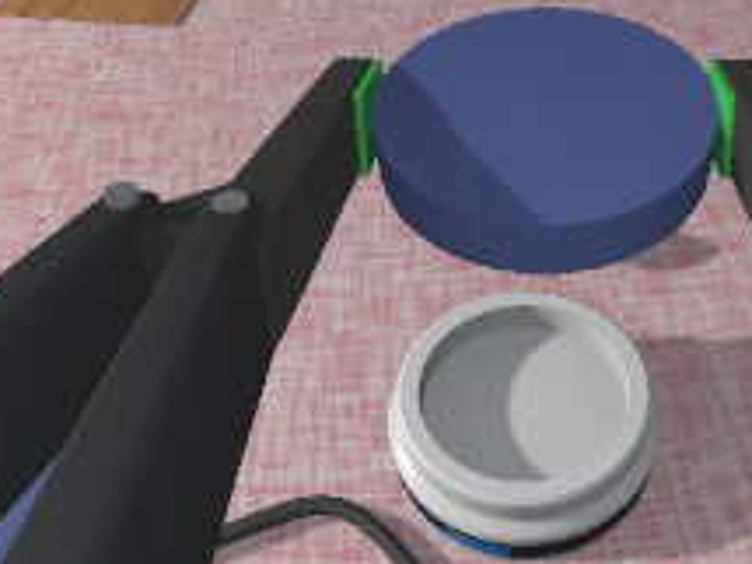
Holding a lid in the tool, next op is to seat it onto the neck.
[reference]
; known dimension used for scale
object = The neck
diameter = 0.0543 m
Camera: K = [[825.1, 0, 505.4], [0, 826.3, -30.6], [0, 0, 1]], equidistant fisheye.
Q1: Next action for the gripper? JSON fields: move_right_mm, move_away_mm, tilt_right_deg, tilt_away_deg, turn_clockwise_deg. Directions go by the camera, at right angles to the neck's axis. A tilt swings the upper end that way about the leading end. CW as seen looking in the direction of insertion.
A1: {"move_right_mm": -4.1, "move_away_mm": -20.6, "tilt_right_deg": 1, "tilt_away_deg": -2, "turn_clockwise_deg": 0}
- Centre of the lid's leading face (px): (545, 148)
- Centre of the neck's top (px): (524, 388)
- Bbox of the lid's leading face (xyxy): [380, 54, 710, 275]
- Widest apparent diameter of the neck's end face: 247 px
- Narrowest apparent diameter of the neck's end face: 206 px
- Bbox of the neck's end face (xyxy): [400, 292, 647, 499]
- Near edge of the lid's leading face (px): (547, 275)
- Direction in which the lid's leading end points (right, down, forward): [0.03, 0.87, 0.49]
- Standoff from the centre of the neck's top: 52 mm
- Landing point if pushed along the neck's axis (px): (543, 311)
